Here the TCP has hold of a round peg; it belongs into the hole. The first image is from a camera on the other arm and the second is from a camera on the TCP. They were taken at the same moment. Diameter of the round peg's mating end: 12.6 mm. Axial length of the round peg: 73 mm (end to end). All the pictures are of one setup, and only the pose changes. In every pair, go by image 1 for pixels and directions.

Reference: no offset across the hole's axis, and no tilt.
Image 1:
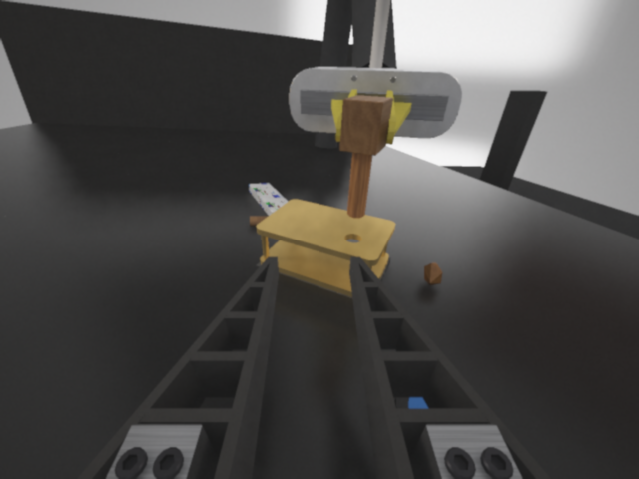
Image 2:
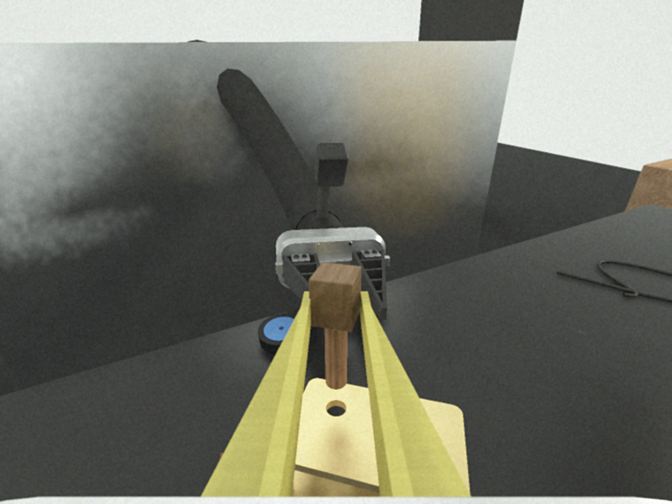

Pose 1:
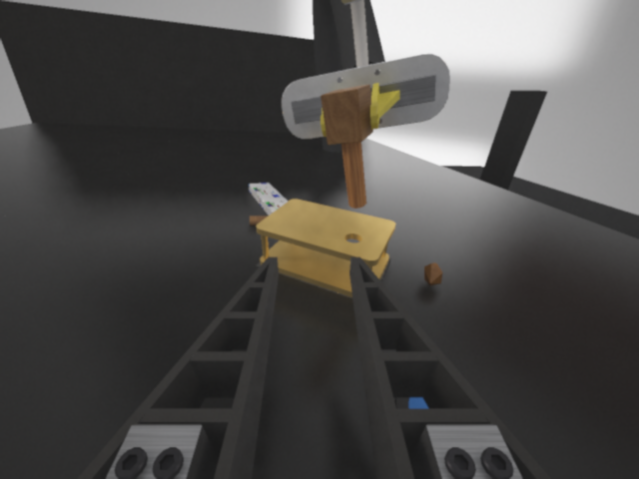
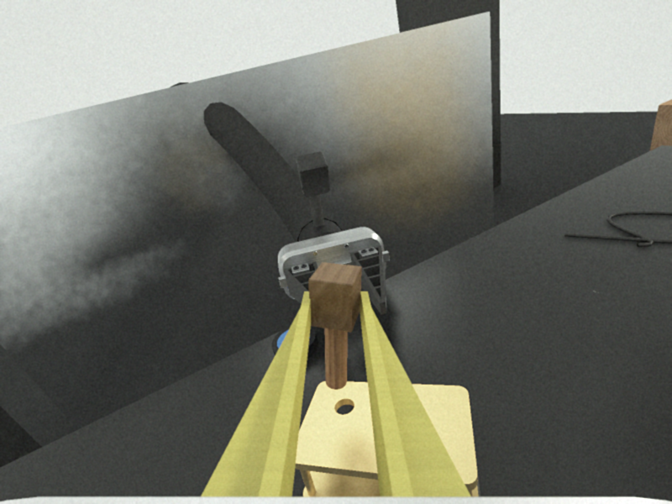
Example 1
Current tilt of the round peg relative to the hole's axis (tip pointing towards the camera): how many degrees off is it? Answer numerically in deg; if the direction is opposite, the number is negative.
1.1

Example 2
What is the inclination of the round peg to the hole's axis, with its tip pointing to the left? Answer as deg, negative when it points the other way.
-11.4

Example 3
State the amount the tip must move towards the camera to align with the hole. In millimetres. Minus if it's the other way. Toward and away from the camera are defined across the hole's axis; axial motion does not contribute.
5.6
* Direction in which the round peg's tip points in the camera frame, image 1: [0.18, 0.84, 0.51]
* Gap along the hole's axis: 24.1 mm

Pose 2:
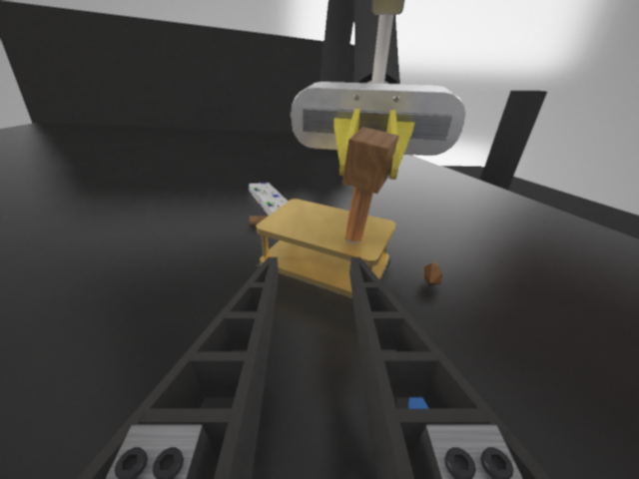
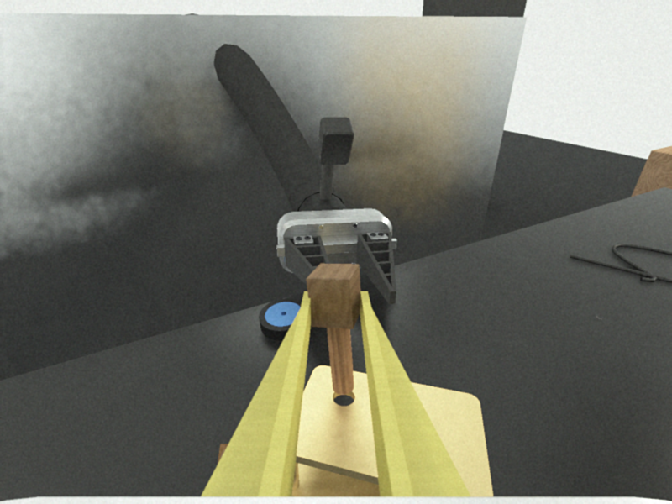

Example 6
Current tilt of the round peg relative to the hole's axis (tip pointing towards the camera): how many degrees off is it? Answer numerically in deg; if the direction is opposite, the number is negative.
-7.3

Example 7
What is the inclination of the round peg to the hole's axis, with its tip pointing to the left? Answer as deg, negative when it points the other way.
4.3

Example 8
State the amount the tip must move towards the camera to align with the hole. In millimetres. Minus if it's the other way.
-3.3
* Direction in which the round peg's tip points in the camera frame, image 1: [-0.07, 0.74, 0.67]
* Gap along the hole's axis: 2.9 mm

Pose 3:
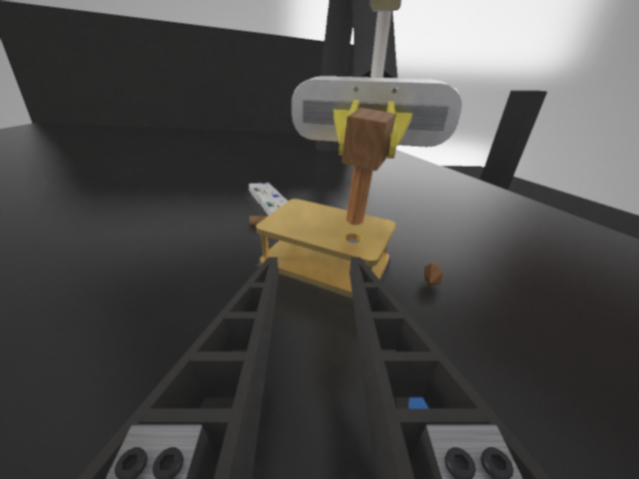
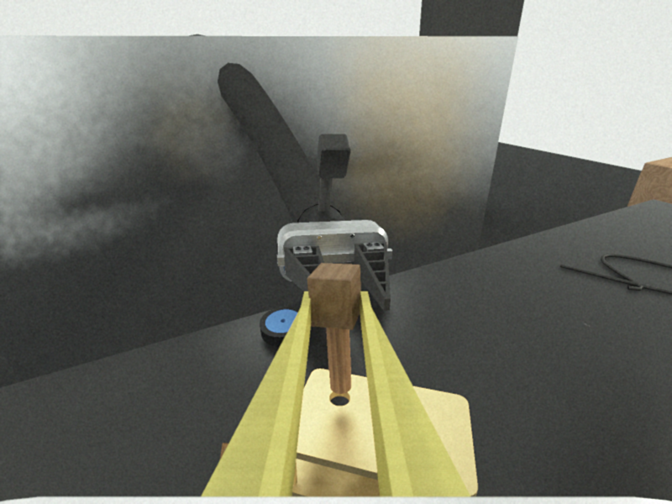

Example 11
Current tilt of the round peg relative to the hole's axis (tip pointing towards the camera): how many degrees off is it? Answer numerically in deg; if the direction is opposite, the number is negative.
-4.7

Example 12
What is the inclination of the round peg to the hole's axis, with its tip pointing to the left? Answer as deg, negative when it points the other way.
2.8

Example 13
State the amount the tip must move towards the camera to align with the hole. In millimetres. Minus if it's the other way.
4.4
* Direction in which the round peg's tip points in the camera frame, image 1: [-0.05, 0.77, 0.64]
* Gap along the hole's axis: 11.8 mm
